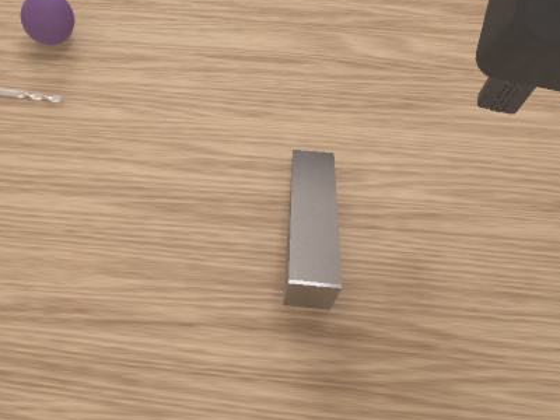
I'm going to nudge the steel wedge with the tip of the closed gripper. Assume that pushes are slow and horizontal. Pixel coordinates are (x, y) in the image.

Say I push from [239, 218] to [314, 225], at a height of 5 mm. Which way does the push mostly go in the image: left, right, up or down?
right

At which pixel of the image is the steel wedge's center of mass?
[311, 238]

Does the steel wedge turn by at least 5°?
Yes
